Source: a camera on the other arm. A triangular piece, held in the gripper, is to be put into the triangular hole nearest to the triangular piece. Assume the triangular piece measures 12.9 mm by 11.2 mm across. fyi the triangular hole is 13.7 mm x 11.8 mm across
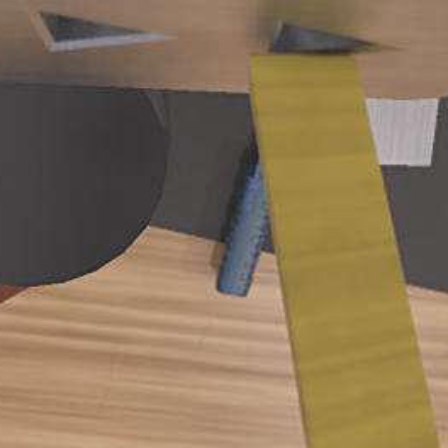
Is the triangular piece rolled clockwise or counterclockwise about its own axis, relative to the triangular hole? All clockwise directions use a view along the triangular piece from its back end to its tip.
Counterclockwise
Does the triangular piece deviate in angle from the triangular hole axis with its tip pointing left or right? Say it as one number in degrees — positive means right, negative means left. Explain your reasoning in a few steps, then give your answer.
Tip at (284,64)
30 mm back along its center line: (342,390)
If it were straight, that would be at (276,394)
The difference has a component of 65.7 px right
At about 11.3 px/mm, that's 65.7 / 11.3 = 5.8 mm
Its back end leans asin(5.8 / 30) = 11° that way, so its tip points left
So: -11
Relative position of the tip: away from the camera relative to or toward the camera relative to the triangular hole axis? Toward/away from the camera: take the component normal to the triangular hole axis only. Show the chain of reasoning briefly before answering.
Tip at (284,64), triangular hole at (316,45)
Gap along the axis ≈ 1.4 mm
Pushed straight in, it lands at (284,50)
Its miss has a component of 6.1 px away from the camera
Scale that way ≈ 2.47 px/mm
Offset = 6.1 / 2.47 = 2.5 mm
So: Away
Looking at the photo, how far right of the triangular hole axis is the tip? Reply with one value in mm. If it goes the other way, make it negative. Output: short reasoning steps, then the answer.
Tip at (284,64), triangular hole at (316,45)
Gap along the axis ≈ 1.4 mm
Pushed straight in, it lands at (284,50)
Its miss has a component of 32.1 px left
Scale that way ≈ 9.86 px/mm
Offset = 32.1 / 9.86 = 3.3 mm
So: -3.3
